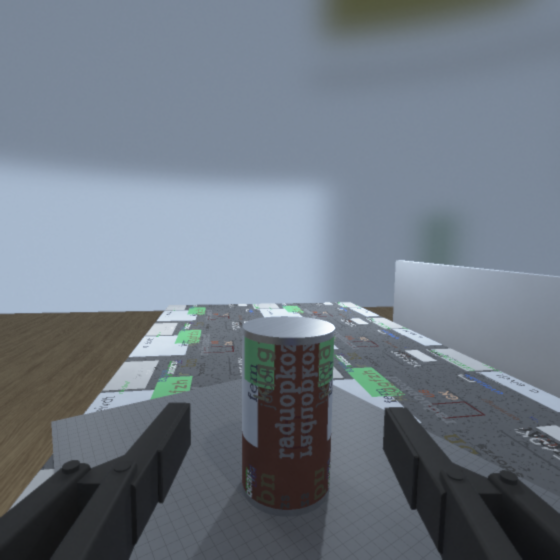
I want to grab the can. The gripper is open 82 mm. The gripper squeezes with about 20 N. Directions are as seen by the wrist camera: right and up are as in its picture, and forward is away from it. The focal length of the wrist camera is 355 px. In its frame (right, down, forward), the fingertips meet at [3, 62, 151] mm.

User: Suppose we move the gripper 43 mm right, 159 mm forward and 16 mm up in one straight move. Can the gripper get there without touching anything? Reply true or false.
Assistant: false
